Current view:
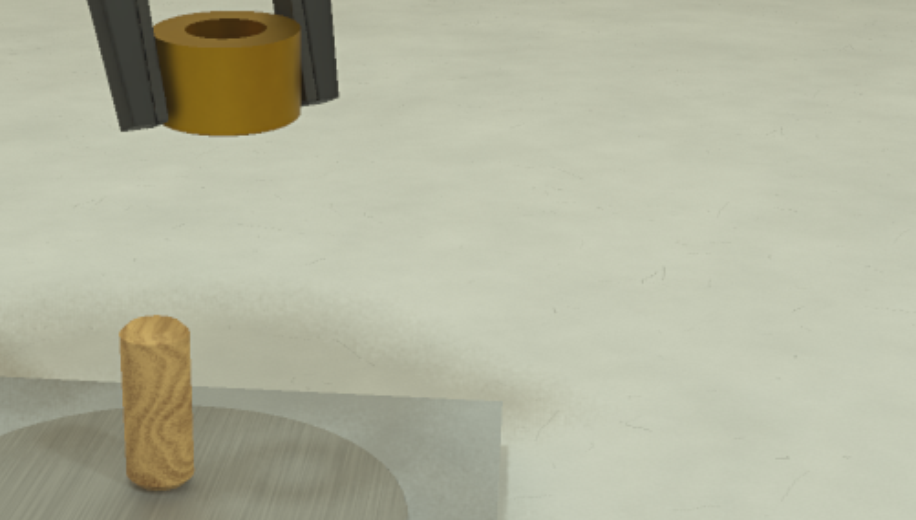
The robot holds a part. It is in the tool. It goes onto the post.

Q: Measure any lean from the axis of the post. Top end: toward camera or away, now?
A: toward
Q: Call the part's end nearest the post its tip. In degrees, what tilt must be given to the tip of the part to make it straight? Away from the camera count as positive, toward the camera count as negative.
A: -4°
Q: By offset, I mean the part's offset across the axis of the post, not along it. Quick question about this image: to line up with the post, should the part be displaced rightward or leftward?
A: It should be displaced leftward.
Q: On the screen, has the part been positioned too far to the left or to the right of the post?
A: It has been positioned too far to the right.
